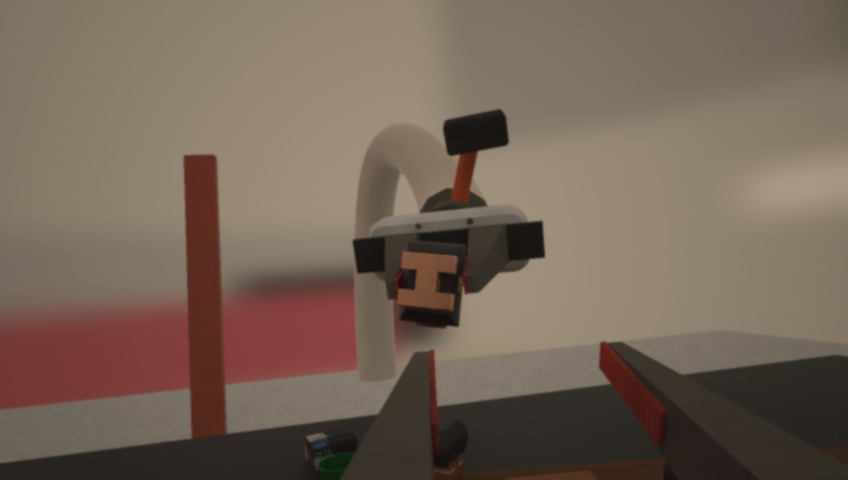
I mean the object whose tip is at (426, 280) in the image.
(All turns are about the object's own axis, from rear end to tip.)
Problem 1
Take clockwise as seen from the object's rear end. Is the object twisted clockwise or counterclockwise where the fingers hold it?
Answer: counterclockwise
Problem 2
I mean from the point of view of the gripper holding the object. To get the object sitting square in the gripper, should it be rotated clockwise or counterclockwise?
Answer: clockwise
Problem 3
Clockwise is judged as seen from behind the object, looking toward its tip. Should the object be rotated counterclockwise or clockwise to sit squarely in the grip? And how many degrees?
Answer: clockwise, 10 degrees
